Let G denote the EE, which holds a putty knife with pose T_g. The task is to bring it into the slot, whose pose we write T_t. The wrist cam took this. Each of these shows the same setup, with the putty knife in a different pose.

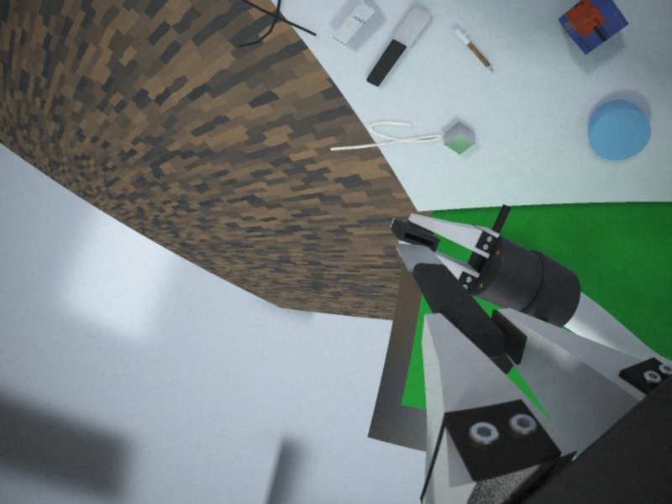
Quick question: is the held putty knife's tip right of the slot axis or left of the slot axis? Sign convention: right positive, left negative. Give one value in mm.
-11
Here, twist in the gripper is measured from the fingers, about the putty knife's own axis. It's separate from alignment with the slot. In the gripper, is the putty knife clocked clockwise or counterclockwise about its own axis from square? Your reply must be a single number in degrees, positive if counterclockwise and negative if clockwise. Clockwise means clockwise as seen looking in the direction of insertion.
-3.7
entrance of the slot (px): (419, 239)
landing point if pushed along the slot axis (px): (407, 241)
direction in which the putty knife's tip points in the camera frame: [0.04, -0.28, 0.96]
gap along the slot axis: 12 mm

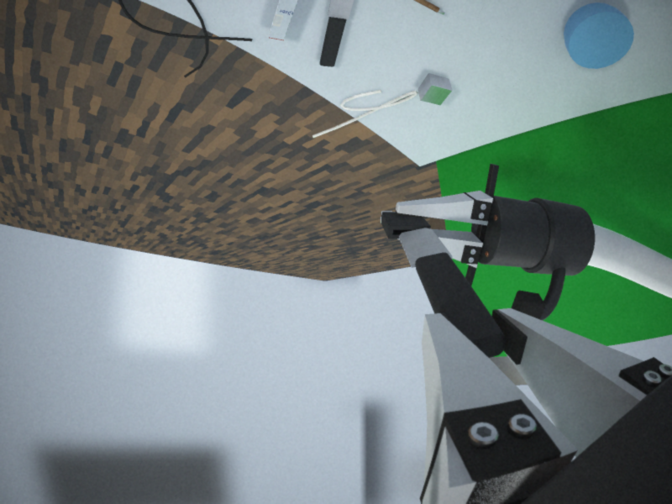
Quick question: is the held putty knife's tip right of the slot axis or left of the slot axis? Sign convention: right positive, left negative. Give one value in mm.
1
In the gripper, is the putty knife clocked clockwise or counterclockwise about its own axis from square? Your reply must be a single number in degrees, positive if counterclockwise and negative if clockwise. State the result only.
13.4
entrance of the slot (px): (409, 232)
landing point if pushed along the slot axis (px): (411, 227)
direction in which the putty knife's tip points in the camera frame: [0.05, -0.36, 0.93]
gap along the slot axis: 8 mm

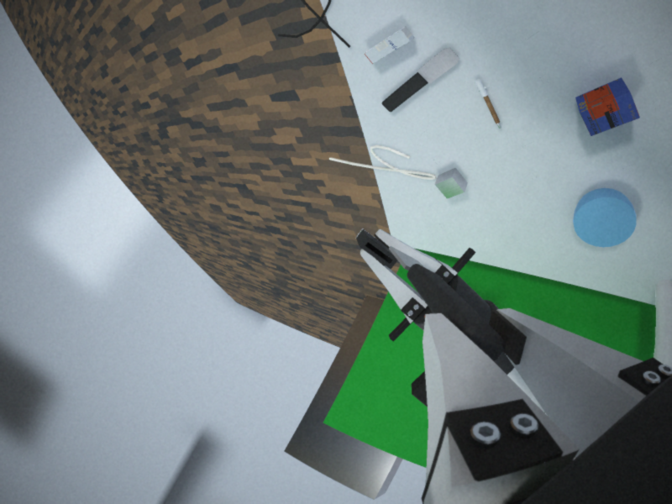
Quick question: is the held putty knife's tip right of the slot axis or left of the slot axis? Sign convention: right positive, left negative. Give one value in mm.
14
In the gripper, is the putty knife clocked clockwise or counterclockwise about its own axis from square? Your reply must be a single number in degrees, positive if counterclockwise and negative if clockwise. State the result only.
-28.0
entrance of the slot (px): (379, 253)
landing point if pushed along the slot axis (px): (395, 245)
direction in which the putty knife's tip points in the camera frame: [-0.01, -0.23, 0.97]
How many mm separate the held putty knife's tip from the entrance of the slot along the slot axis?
Unclear at this size: probably 20 to 48 mm. A closer look would help.

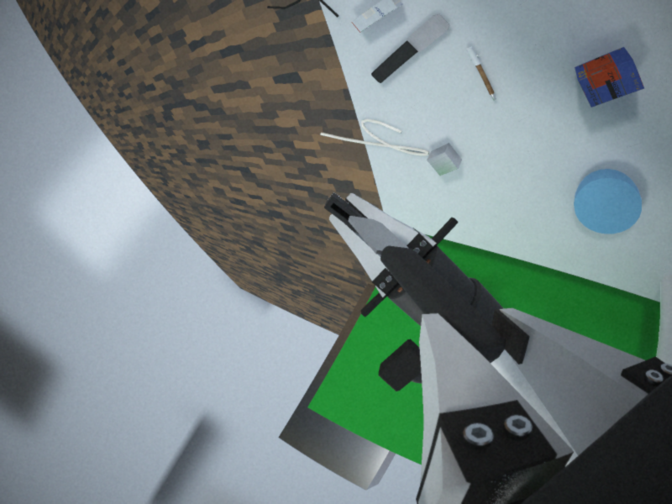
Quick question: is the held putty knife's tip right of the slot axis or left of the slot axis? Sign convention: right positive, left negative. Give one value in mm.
11
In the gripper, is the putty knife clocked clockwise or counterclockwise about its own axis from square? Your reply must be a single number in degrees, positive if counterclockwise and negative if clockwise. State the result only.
-13.7
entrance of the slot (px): (345, 215)
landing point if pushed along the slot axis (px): (360, 214)
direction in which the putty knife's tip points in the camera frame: [-0.26, -0.43, 0.87]
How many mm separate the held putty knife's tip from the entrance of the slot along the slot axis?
Unclear from nearly end-on: probably 12 to 38 mm. A side view would settle it.

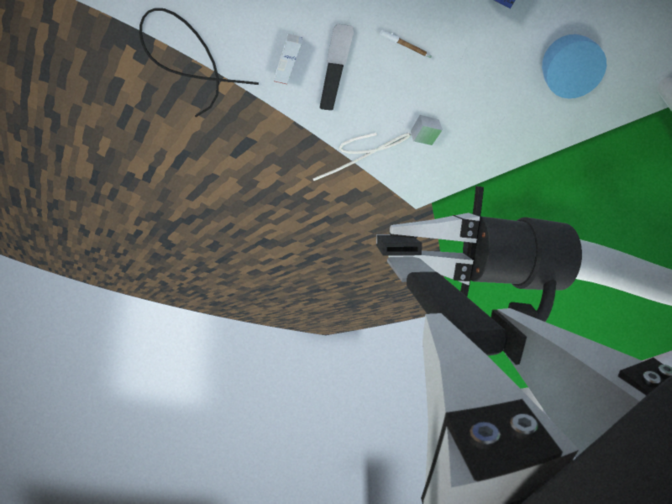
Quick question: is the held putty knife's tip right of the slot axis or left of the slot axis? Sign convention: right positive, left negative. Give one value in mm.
-6
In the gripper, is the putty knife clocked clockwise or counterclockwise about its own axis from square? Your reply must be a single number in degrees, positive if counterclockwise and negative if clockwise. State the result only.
0.0
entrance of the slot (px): (402, 249)
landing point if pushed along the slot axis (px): (395, 250)
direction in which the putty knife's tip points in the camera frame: [-0.01, -0.20, 0.98]
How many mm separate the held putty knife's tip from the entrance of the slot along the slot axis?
Unclear at this size: probably 19 to 47 mm. A closer look would help.

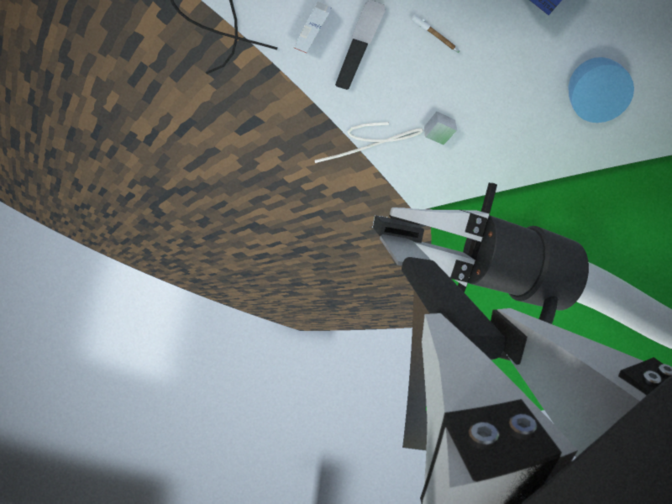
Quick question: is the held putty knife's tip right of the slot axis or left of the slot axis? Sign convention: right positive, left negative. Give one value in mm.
-6
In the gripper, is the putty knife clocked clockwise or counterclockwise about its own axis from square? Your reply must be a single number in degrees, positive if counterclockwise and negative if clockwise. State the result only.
-9.9
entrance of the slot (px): (402, 232)
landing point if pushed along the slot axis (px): (393, 236)
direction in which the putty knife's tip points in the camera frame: [-0.06, -0.33, 0.94]
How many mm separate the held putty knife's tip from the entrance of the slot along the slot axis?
Unclear at this size: probably 0 to 22 mm. A closer look would help.

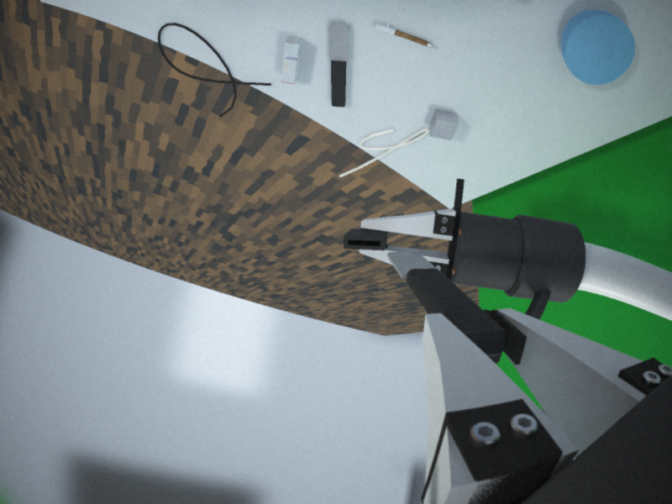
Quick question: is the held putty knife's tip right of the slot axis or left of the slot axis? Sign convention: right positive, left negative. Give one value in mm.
31
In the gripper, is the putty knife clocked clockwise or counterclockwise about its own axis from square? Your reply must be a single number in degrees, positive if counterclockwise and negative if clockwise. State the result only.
0.0
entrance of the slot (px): (364, 243)
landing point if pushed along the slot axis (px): (401, 248)
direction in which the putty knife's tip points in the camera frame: [-0.02, -0.23, 0.97]
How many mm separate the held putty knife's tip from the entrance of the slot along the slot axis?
Unclear from nearly end-on: probably 11 to 38 mm. A side view would settle it.

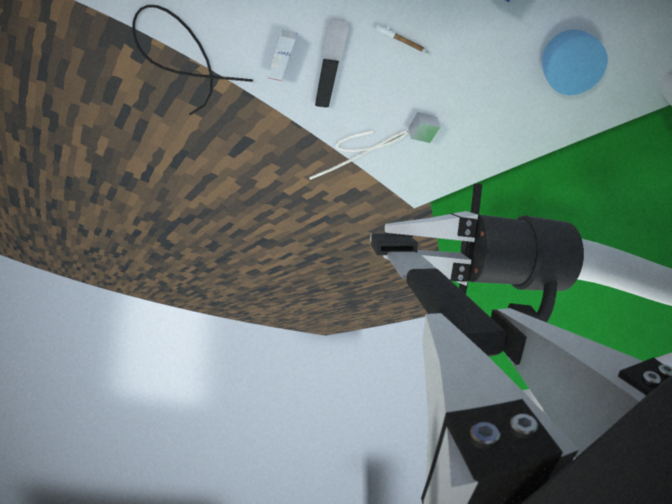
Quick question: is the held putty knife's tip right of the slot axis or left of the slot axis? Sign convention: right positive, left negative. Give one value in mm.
0
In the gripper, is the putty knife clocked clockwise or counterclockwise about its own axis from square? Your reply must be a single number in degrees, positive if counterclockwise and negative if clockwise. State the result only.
0.0
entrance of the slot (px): (397, 248)
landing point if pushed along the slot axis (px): (397, 248)
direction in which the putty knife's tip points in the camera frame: [-0.02, -0.23, 0.97]
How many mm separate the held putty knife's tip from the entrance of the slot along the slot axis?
Unclear at this size: probably 11 to 38 mm. A closer look would help.
